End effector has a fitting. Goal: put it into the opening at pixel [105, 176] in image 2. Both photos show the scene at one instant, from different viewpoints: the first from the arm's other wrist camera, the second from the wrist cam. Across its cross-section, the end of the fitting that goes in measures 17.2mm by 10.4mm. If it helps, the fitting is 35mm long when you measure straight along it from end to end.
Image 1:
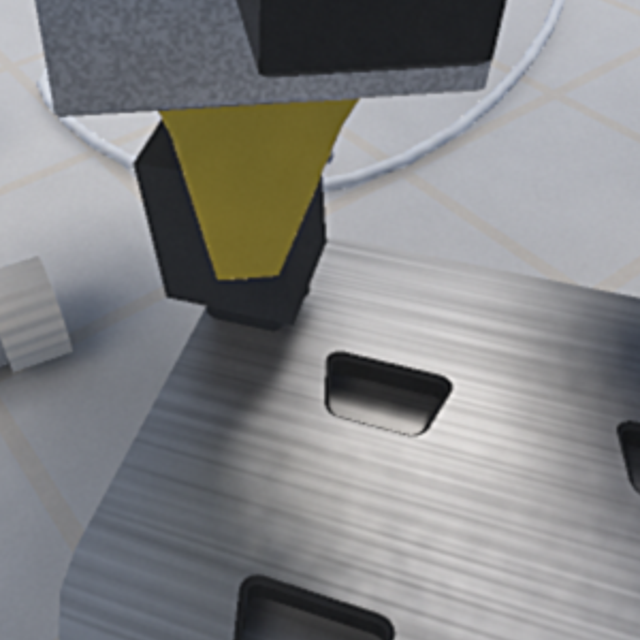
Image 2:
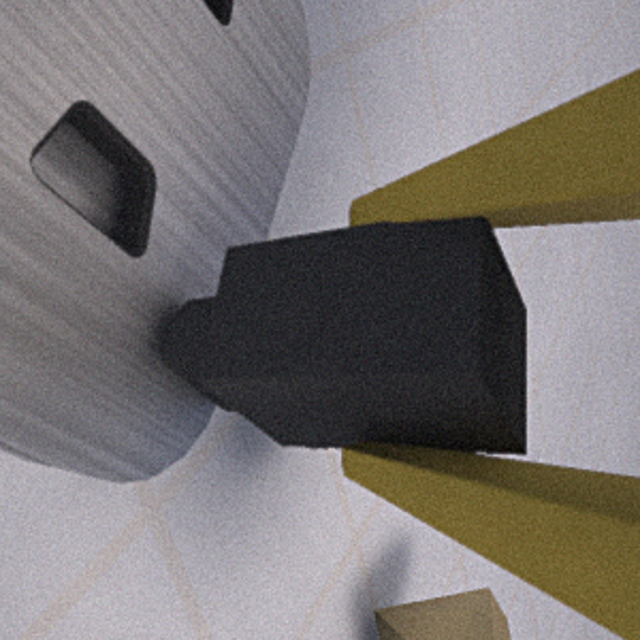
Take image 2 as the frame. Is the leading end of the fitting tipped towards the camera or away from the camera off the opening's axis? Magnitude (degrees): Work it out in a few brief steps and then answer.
If it were straight, the fitting would be seen about 51° from end-on
It's seen about 56° from end-on
Its tail end leans 56 - 51 = 5° away from the camera, so its leading end points towards the camera
Final answer: Towards, 5°

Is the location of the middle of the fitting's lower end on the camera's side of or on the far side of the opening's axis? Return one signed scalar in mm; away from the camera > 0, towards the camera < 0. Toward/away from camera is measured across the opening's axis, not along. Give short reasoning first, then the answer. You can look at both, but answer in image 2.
Image 2: leading end at [201, 353], opening at [105, 176]
Image 1: leading end at [253, 302], opening at [382, 393]
Let g be the gap along the axis, d the offset away from image 2's camera, and s the offset downward in image 2
s ≈ 23.1 mm
In image 2 it looks 6.2 mm out along the axis: 0.7 g + 0.7 d - 0.16 s = 6.2
In image 1 it looks 11.5 mm out along the axis: 0.62 g - 0.37 d + 0.69 s = 11.5
Solving: g = 0.8 mm, d = 13.3 mm
Final answer: +13.3

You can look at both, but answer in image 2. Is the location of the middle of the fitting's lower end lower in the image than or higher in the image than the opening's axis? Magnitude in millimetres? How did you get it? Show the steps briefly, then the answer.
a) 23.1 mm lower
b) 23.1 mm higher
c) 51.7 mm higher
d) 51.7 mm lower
Leading end at [201, 353], opening at [105, 176]
Gap along the axis ≈ 0.8 mm
Pushed straight in, it lands at [196, 353]
Its miss has a component of 185.1 px down in the image
Scale that way ≈ 8.01 px/mm
Offset = 185.1 / 8.01 = 23.1 mm
Final answer: a

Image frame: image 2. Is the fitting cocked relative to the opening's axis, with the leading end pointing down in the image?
Yes
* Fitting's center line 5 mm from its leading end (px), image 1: [249, 282]
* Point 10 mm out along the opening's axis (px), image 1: [388, 349]
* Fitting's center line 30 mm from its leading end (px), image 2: [451, 339]
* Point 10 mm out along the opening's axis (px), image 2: [170, 158]
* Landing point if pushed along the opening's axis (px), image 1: [253, 305]

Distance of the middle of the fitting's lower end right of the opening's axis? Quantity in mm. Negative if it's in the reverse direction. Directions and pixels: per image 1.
-20.5

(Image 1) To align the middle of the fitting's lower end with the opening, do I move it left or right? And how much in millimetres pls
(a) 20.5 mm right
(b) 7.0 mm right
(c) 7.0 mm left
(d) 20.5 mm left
a

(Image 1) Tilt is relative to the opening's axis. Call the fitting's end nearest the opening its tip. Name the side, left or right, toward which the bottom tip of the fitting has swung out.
right
